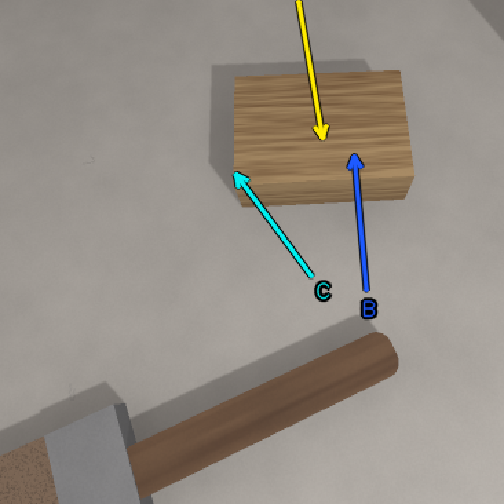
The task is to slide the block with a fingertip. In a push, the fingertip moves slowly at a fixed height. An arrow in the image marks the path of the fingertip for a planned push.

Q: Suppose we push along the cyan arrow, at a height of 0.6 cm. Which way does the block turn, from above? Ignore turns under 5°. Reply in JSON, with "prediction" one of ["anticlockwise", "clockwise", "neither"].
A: {"prediction": "clockwise"}
